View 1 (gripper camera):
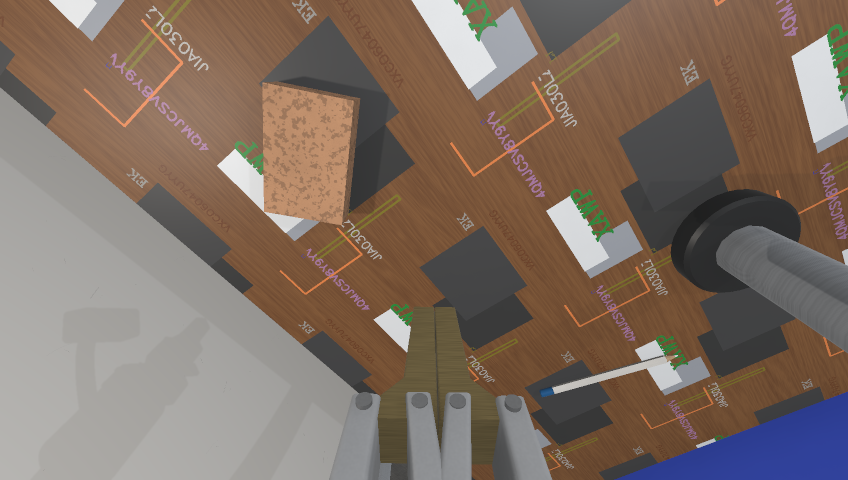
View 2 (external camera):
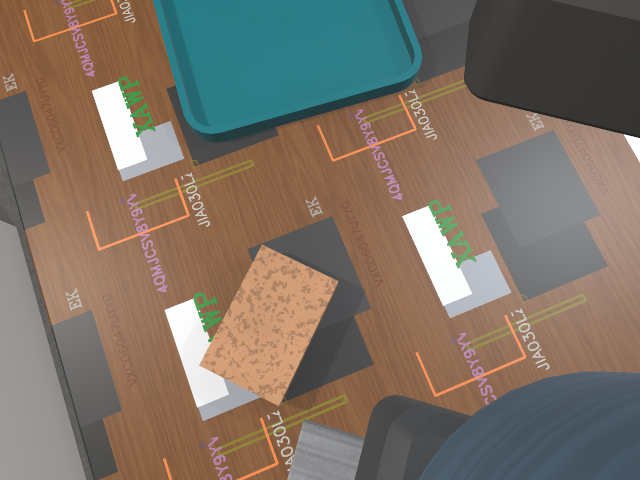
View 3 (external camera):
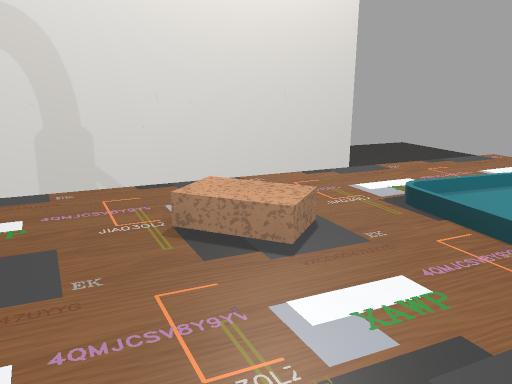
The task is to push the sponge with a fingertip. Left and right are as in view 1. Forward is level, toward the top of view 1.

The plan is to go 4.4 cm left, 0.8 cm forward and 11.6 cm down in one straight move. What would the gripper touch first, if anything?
Nothing
